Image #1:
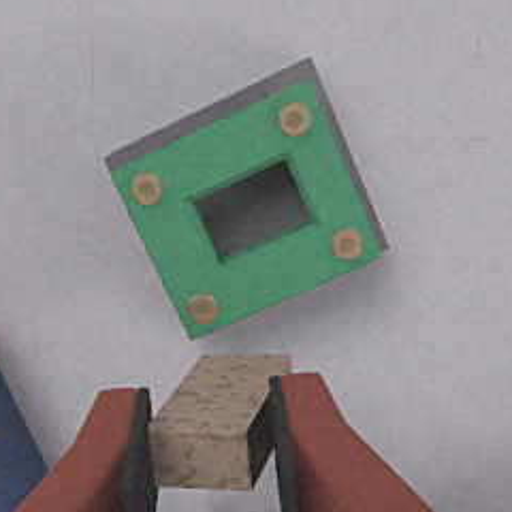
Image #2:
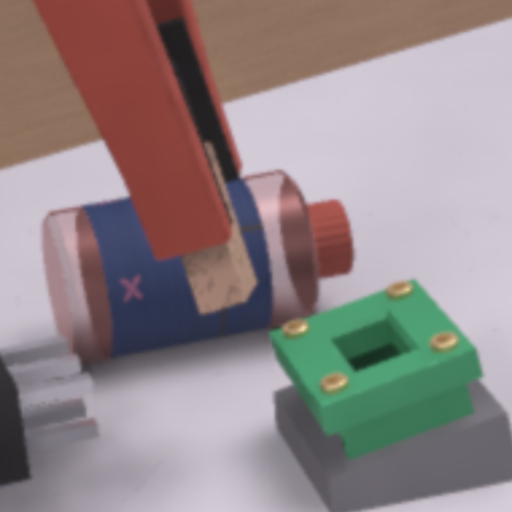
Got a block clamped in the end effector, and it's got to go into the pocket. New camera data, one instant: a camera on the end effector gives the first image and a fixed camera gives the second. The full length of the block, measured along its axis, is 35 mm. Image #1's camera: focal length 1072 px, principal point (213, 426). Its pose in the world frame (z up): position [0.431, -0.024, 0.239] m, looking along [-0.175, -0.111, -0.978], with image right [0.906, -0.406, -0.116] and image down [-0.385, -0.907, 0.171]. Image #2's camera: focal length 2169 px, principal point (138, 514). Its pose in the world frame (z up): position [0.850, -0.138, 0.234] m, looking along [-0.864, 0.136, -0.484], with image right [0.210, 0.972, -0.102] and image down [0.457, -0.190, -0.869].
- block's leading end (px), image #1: (249, 379)
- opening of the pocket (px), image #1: (252, 214)
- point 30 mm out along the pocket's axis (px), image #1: (252, 241)
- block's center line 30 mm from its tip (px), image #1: (205, 448)
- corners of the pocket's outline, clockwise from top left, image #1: (191, 203), (285, 159), (314, 224), (220, 266)
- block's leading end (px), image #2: (229, 299)
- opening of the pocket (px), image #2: (370, 341)
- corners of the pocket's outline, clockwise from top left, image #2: (329, 334), (384, 313), (412, 347), (355, 369)
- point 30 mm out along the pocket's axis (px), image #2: (338, 224)
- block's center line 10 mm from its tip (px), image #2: (215, 258)
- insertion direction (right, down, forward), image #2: [0.29, 0.82, 0.50]
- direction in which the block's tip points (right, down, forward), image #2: [0.32, 0.91, 0.26]
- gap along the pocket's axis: 16.2 mm
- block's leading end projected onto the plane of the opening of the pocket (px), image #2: (248, 359)
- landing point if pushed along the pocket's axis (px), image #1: (249, 356)
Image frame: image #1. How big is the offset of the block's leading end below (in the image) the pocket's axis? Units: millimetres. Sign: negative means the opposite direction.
29.2
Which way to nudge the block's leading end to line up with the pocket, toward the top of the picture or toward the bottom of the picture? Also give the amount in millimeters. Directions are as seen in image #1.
up, 29.2 mm
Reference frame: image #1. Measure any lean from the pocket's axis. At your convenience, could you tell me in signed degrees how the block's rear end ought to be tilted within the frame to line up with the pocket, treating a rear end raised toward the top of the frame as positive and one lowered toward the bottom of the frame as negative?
+6°
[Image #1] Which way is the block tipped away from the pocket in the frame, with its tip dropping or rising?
rising
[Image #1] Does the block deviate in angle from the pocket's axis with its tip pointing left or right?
right
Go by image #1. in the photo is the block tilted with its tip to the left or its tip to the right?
right
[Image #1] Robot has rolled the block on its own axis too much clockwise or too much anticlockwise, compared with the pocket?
clockwise
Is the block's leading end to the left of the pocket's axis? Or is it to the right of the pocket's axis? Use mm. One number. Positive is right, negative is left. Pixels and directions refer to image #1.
-0.2
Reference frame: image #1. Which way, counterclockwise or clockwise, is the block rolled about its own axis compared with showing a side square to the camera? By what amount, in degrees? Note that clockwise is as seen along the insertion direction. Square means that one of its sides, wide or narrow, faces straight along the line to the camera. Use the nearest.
counterclockwise, 35°
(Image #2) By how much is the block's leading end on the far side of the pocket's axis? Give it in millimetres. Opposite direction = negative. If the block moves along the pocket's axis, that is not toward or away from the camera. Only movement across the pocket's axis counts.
8.1
